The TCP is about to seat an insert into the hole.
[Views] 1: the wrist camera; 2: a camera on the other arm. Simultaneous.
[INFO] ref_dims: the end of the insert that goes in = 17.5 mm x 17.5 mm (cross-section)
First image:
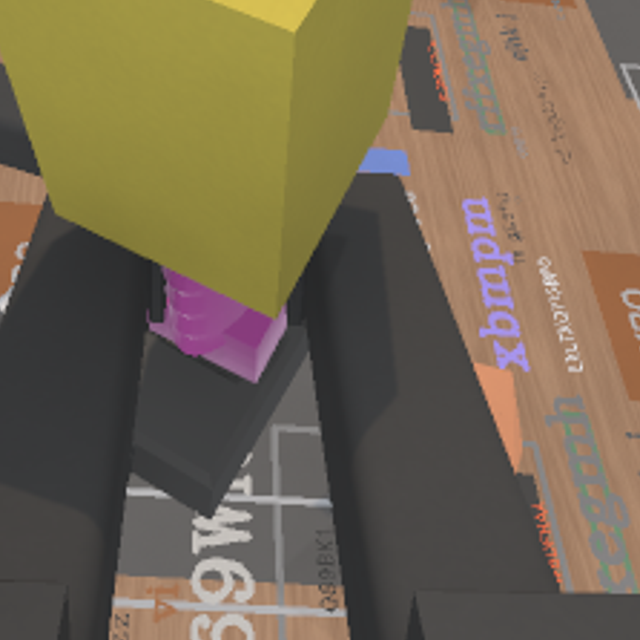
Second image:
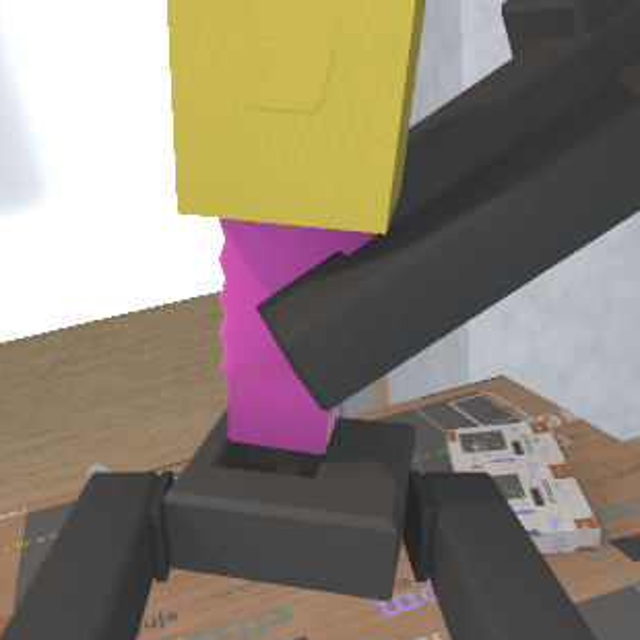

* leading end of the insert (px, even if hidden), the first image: (230, 309)
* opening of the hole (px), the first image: (214, 301)
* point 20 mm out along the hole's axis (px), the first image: (217, 231)
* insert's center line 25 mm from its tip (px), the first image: (227, 226)
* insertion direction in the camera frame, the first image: [-0.02, 0.58, 0.82]
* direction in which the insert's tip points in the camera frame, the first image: [0.03, 0.53, 0.85]
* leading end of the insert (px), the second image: (286, 425)
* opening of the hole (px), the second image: (277, 444)
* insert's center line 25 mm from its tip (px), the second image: (293, 293)
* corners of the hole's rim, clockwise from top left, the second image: (244, 417), (334, 426), (314, 475), (215, 464)
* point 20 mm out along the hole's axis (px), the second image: (273, 341)
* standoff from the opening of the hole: 2.4 mm
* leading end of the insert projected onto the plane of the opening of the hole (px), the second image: (286, 436)
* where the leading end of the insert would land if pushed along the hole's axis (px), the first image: (229, 317)
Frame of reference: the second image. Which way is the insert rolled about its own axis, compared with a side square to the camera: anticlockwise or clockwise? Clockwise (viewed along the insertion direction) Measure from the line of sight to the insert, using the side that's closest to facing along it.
clockwise
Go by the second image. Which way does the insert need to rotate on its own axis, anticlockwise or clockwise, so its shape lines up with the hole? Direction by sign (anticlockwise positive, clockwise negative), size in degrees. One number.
-2
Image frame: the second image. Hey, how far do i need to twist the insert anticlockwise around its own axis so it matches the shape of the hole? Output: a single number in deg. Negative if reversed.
-2
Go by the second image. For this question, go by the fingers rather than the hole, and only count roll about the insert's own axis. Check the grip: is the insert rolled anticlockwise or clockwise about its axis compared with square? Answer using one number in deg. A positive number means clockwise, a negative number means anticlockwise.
28
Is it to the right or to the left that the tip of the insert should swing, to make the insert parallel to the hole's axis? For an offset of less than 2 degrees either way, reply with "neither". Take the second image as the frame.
right
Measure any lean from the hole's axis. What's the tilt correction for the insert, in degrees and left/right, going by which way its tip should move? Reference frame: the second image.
4° right
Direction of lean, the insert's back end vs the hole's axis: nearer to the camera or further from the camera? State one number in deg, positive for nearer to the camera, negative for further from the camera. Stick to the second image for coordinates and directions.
2
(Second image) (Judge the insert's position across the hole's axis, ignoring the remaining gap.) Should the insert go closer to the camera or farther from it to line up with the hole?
Closer
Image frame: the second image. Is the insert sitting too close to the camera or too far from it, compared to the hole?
Too far
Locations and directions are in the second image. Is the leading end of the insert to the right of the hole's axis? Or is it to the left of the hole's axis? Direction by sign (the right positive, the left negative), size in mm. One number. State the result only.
1.8
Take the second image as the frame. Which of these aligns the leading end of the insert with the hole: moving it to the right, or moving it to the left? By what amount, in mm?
left, 1.8 mm
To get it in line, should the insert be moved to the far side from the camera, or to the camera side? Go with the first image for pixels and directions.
To the far side from the camera, 2.4 mm.
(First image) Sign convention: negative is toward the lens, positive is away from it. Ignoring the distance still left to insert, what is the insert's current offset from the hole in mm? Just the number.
-2.4
